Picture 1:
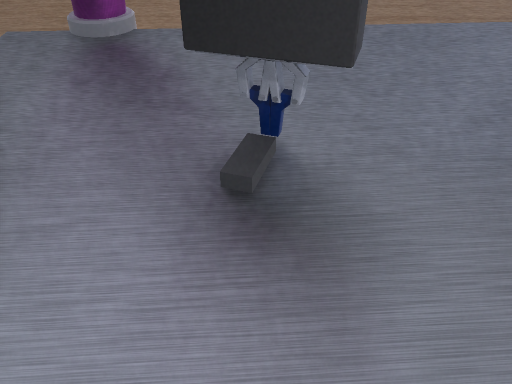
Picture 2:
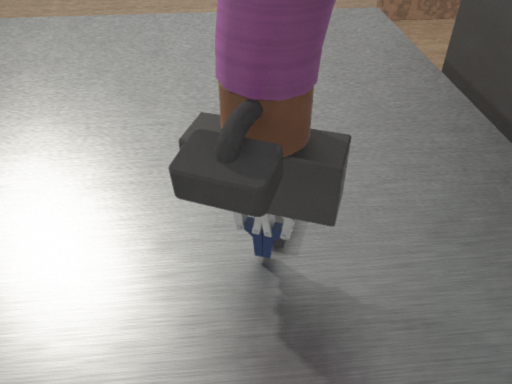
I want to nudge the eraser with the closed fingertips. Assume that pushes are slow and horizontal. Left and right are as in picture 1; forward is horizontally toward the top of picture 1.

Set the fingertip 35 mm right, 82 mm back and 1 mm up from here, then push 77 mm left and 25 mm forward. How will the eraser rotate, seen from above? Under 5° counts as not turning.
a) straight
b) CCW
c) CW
c
